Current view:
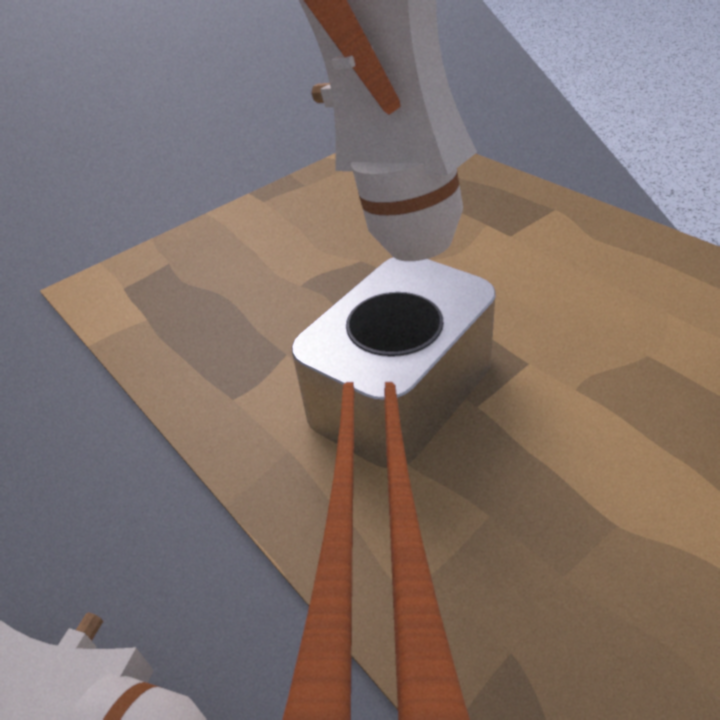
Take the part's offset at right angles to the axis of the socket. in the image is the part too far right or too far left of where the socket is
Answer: too far right

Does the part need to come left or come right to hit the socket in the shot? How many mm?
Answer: Left, 11 mm

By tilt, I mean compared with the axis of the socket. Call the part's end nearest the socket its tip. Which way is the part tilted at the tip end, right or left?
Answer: Right

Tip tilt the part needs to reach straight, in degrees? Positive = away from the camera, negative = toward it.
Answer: +8°

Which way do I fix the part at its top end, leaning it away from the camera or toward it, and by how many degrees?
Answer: Toward the camera, 8°

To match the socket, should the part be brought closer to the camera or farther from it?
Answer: Farther
